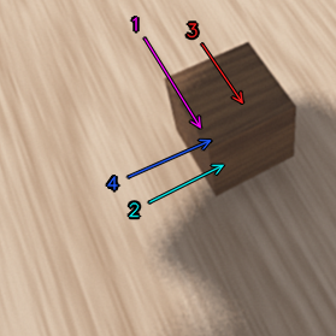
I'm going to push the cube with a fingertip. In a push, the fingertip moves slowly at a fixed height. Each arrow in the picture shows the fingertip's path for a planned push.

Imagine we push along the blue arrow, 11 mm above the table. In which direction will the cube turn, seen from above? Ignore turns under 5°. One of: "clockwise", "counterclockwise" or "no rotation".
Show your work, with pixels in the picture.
The push goes from [128, 176] to [210, 140].
In the picture, it goes mostly right.
The center of mass is at [232, 119]. Projected to the push's height, it's at [233, 130].
The push's line passes through the center of mass.
Pushing right, through the center of mass, slides it with almost no turn.
Answer: no rotation
